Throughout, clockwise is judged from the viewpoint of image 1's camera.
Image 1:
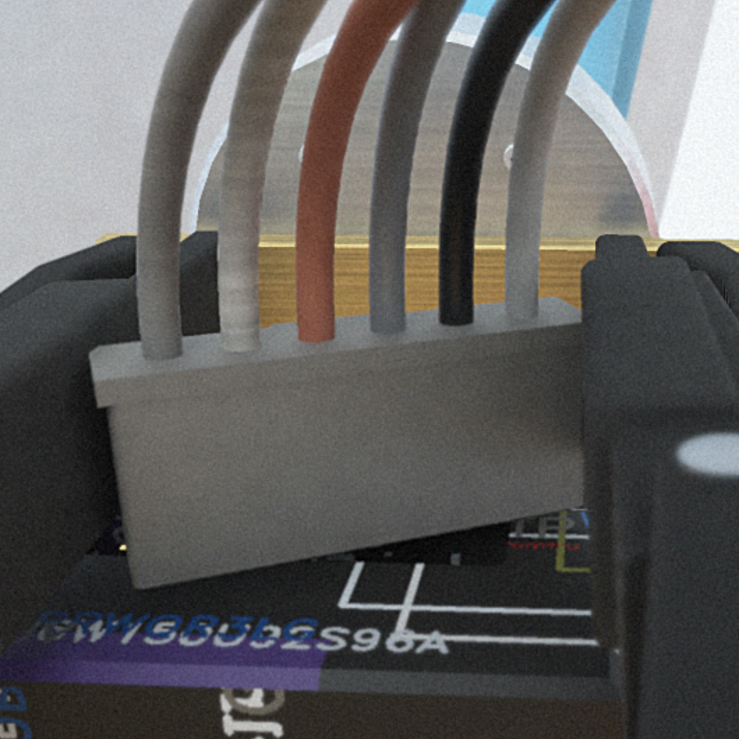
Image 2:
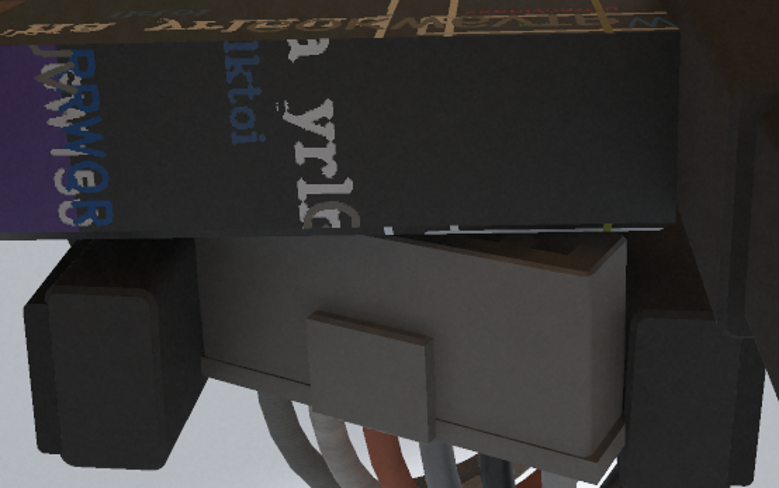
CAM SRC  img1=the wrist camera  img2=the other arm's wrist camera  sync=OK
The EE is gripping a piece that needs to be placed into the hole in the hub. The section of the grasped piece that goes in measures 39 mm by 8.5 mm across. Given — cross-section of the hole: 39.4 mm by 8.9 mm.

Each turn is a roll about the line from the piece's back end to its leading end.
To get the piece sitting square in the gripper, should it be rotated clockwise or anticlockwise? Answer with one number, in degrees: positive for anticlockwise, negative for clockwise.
-25
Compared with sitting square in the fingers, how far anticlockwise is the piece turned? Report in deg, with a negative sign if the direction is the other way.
25
